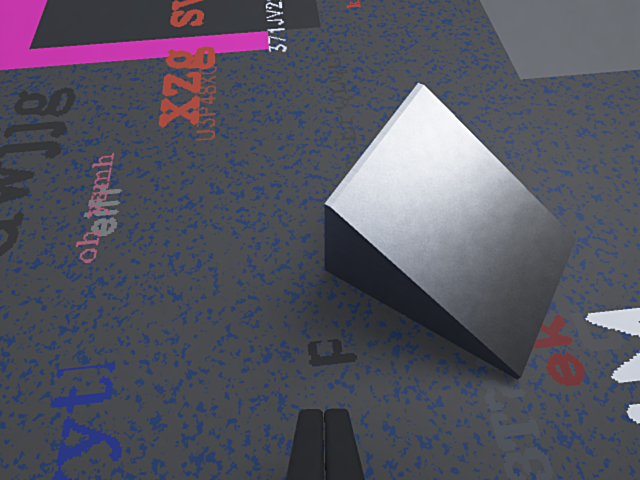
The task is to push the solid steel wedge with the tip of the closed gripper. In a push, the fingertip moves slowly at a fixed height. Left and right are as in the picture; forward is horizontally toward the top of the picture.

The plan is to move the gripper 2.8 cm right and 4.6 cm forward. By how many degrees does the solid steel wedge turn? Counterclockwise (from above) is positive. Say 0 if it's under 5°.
0
